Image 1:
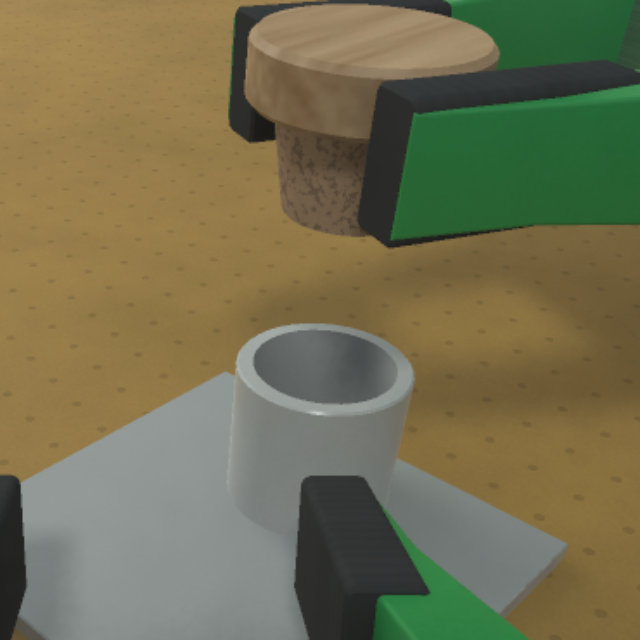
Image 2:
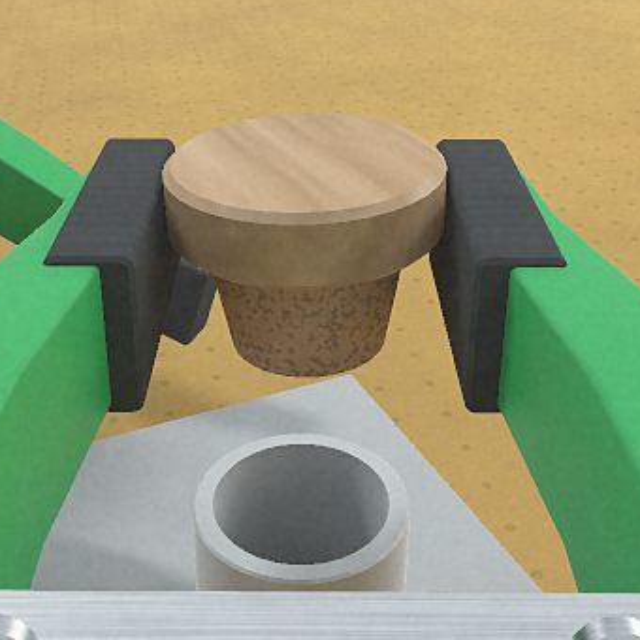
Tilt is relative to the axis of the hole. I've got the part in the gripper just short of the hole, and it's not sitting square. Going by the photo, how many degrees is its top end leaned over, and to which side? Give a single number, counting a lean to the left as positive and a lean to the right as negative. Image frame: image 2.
2°
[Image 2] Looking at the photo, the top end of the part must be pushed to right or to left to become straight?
right
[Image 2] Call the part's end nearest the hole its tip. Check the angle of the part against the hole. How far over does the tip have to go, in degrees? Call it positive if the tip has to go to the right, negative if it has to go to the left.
-2°
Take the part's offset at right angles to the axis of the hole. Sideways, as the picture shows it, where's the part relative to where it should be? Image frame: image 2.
Too far right
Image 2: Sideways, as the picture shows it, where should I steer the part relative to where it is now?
Further left
